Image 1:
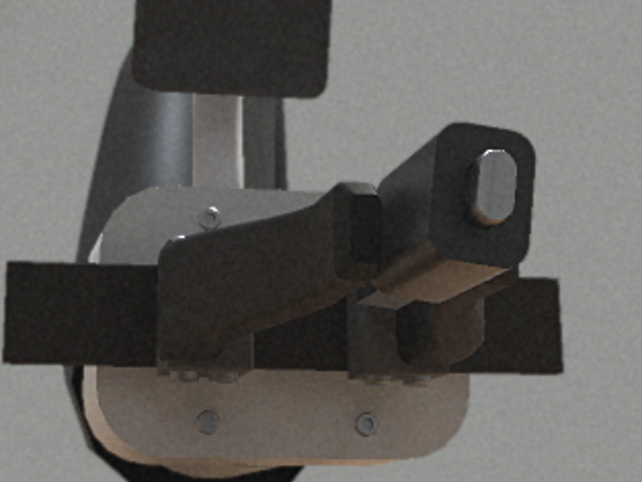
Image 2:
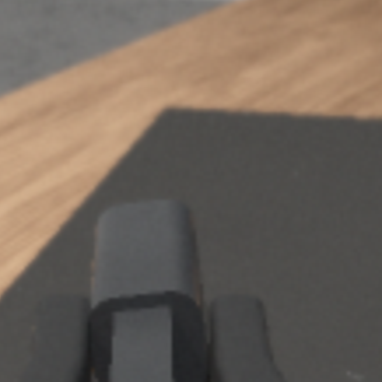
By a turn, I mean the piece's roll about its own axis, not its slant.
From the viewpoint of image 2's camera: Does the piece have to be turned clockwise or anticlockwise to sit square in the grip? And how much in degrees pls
7.3 deg clockwise
